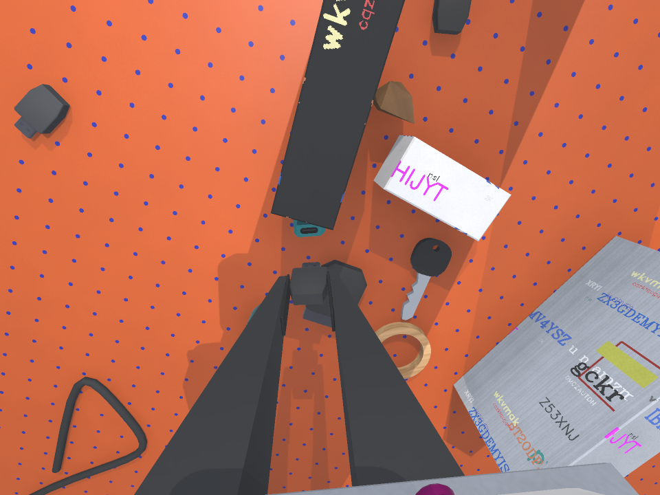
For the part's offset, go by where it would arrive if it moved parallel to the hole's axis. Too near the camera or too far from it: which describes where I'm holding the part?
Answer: Too far from it.
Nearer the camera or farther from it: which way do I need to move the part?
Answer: Nearer the camera.
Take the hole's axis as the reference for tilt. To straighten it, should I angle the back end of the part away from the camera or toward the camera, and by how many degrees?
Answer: Toward the camera, 9 degrees
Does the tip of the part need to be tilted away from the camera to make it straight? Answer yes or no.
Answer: yes
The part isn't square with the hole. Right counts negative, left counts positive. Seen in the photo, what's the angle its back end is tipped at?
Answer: 3°
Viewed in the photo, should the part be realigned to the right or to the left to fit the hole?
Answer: Left
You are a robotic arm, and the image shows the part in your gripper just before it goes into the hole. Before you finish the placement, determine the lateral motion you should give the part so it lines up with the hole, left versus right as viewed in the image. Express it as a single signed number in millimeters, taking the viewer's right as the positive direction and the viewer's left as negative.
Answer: -1.1 mm
